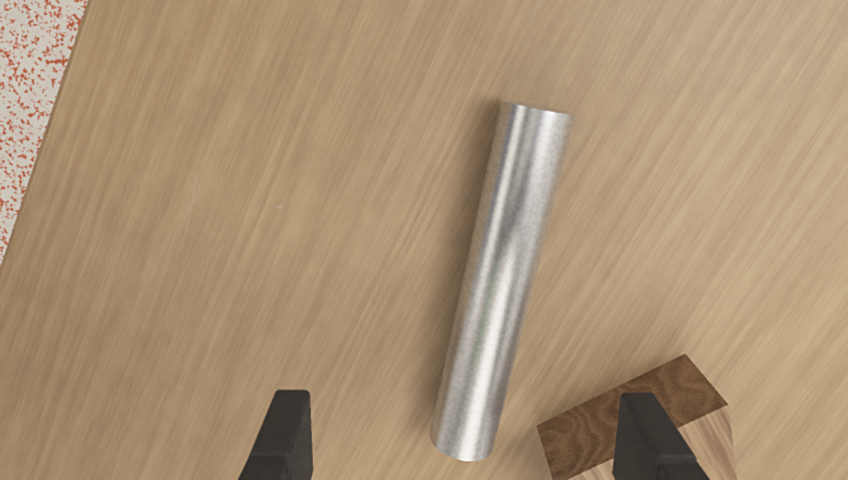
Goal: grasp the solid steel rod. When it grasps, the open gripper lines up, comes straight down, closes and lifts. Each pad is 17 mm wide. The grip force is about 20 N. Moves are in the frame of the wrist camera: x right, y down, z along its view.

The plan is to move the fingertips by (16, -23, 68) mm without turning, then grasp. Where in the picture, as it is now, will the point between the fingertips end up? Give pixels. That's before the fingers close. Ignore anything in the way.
(502, 295)

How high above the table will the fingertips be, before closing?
20 mm

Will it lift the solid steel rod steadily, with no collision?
No.

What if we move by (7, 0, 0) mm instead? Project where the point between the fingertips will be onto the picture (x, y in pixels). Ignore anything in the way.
(498, 432)

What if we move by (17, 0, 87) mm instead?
(498, 358)

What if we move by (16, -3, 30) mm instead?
(520, 386)

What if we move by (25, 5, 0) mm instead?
(580, 457)
